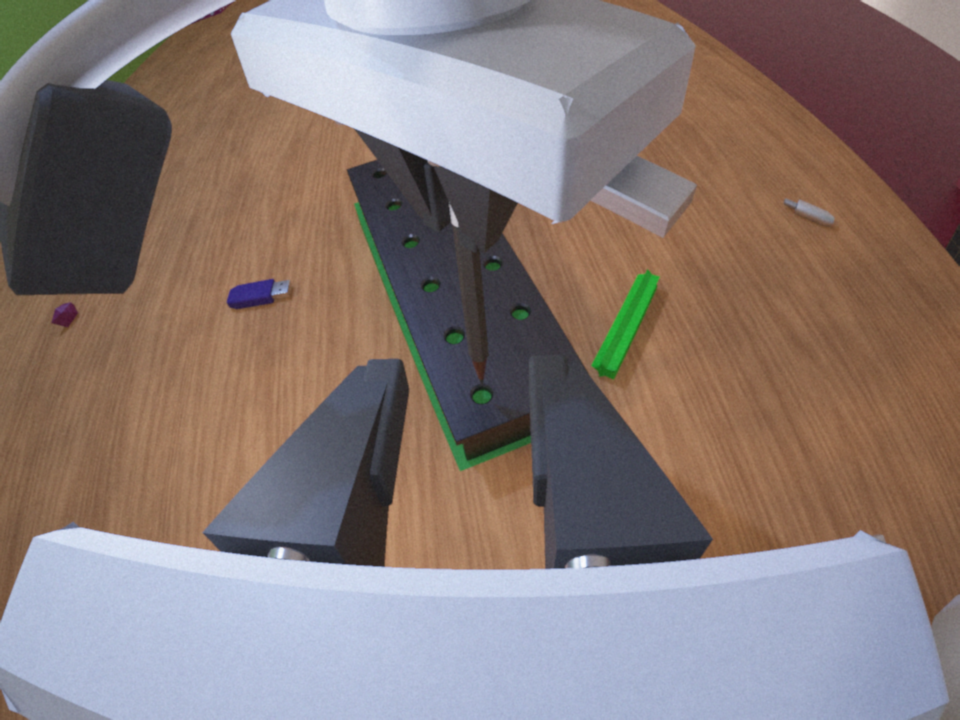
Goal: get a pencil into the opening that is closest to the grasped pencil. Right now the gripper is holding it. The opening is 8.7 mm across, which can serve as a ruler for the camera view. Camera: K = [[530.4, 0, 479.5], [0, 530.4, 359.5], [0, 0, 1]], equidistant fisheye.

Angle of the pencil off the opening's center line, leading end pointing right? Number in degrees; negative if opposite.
0
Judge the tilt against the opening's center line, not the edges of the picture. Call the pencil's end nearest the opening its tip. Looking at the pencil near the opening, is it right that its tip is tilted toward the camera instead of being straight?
Yes
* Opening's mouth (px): [481, 394]
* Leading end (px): [482, 384]
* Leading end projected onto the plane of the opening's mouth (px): [483, 395]
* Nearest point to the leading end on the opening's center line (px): [480, 383]
